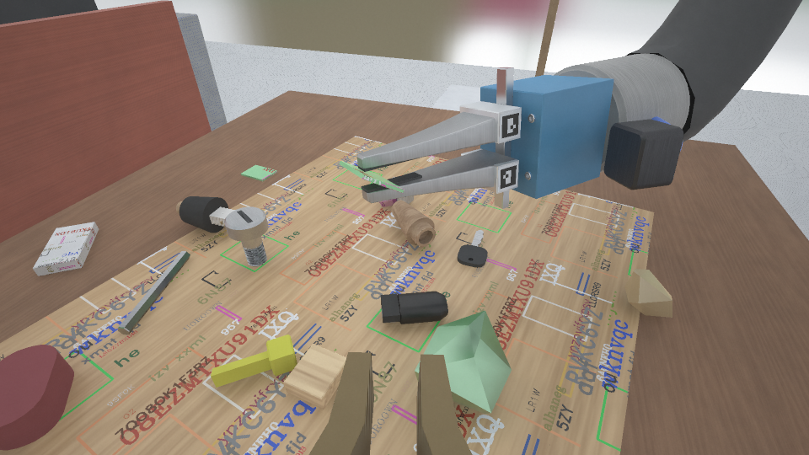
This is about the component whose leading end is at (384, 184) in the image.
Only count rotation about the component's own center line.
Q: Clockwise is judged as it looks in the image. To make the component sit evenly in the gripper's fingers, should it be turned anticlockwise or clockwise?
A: anticlockwise
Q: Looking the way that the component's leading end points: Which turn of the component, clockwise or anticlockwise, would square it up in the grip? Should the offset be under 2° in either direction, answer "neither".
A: clockwise
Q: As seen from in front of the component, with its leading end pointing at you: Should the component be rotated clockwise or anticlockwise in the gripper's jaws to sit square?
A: anticlockwise
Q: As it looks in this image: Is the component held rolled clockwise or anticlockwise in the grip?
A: clockwise
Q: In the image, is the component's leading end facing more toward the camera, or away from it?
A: toward
